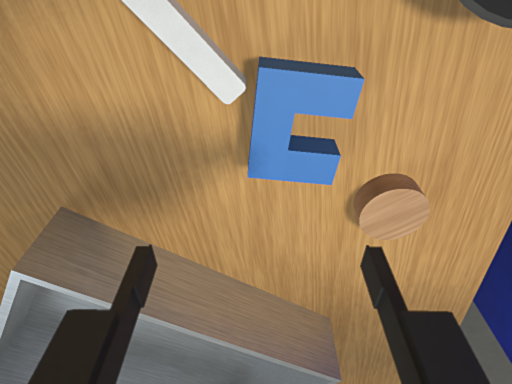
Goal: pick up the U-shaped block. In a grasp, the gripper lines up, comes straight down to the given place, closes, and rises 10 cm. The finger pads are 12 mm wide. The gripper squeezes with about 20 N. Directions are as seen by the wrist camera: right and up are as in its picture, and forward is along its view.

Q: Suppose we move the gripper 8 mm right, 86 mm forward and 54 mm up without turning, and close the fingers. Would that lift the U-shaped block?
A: No

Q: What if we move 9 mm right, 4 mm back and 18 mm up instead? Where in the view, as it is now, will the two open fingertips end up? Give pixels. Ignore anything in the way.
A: (177, 208) and (392, 208)

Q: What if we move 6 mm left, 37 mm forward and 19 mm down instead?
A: (165, 278) and (324, 278)

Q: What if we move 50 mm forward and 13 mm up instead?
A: (184, 212) and (331, 212)
